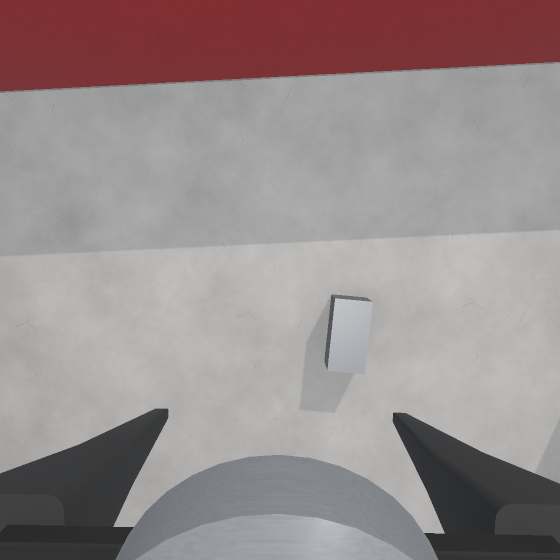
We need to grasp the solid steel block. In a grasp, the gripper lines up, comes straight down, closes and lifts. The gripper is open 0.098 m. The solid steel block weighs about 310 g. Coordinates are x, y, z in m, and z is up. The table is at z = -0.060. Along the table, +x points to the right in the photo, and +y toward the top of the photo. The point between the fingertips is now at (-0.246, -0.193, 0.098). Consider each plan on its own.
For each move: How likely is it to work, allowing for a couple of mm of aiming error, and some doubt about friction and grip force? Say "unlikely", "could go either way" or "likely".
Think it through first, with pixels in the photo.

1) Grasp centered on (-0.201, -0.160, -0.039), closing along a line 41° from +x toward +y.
Open fingertips: (291, 336) and (388, 255)
Their height above the table: 0.021 m
Way in: clear.
The fingers overlap it by 0.002 m from their tips.
They meet a corner or a slope.
That's too steep for friction to hold.
Answer: unlikely

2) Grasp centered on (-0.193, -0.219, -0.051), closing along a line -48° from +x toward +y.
Open fingertips: (305, 321) and (383, 407)
Their height above the table: 0.009 m
Way in: clear.
The fingers overlap it by 0.014 m from their tips.
They meet a corner or a slope.
That's too steep for friction to hold.
Answer: unlikely

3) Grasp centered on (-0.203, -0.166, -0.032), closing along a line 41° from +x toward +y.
Open fingertips: (288, 345) and (386, 262)
Their height above the table: 0.028 m
Way in: clear.
Between the pads: nothing. They close 0.004 m short of it.
Answer: unlikely

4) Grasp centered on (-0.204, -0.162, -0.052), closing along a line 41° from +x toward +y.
Open fingertips: (287, 333) and (380, 256)
Their height above the table: 0.008 m
Way in: clear.
The fingers overlap it by 0.015 m from their tips.
They meet a corner or a slope.
That's too steep for friction to hold.
Answer: unlikely

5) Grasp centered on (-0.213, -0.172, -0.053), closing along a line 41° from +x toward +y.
Open fingertips: (276, 345) and (368, 268)
Their height above the table: 0.007 m
Way in: clear.
The fingers overlap it by 0.016 m from their tips.
They meet a corner or a slope.
That's too steep for friction to hold.
Answer: unlikely
